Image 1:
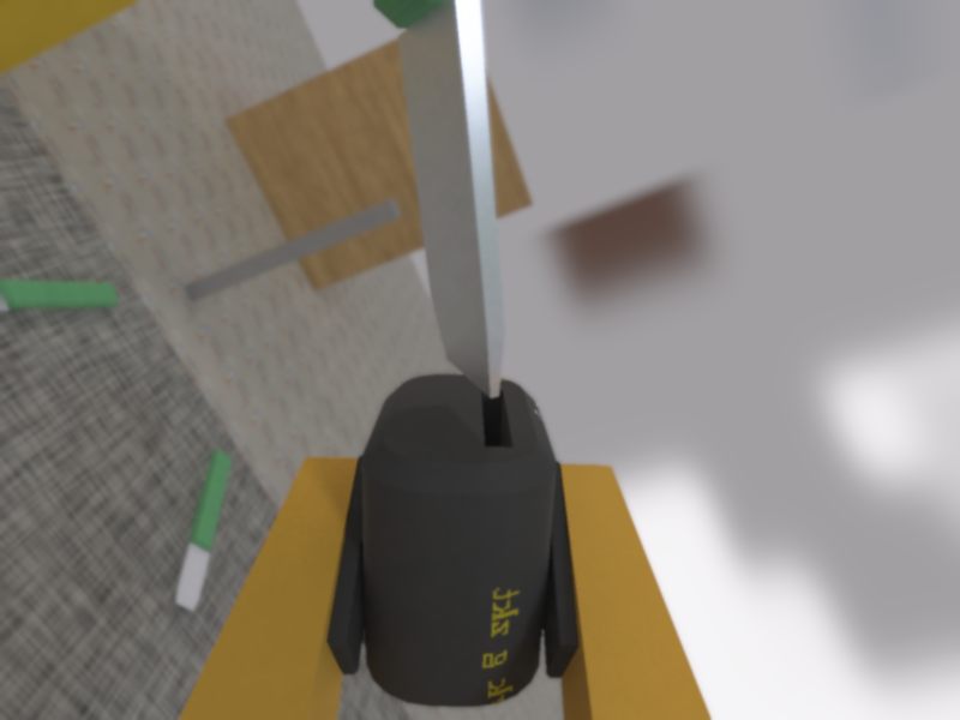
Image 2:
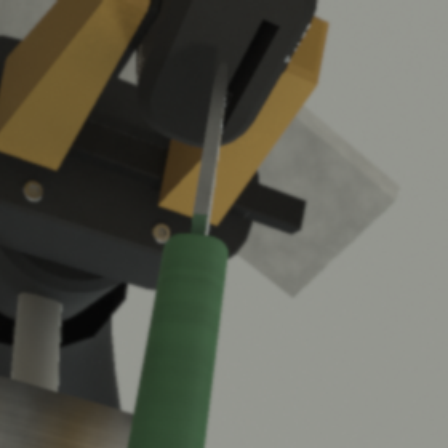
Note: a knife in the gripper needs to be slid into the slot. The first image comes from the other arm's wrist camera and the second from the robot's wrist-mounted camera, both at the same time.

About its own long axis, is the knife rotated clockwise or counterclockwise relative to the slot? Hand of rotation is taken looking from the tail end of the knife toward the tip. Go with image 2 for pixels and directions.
Counterclockwise
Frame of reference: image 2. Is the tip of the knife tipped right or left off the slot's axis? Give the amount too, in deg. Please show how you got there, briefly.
Tip at (219, 104)
50 mm back along its center line: (184, 334)
If it were straight, that would be at (245, 329)
The difference has a component of 60.8 px left
At about 7.67 px/mm, that's 60.8 / 7.67 = 7.9 mm
Its tail end leans asin(7.9 / 50) = 9° that way, so its tip points right
=> 9° right
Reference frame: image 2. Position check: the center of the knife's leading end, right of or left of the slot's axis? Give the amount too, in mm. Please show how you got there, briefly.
Tip at (219, 104), slot at (241, 77)
Gap along the axis ≈ 5.8 mm
Pushed straight in, it lands at (217, 84)
Its miss has a component of 25.5 px left
Scale that way ≈ 6.05 px/mm
Offset = 25.5 / 6.05 = 4.2 mm
=> 4.2 mm left
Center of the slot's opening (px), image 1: (495, 415)
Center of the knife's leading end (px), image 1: (470, 376)
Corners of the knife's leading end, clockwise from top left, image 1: (446, 359), (453, 357), (498, 396), (490, 398)
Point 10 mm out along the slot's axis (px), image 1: (499, 337)
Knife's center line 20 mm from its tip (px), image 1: (452, 203)
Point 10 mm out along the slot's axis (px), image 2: (247, 113)
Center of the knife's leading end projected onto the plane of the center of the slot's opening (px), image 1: (468, 421)
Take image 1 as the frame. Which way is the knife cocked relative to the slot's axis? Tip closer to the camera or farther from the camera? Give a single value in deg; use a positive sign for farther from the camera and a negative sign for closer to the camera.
5
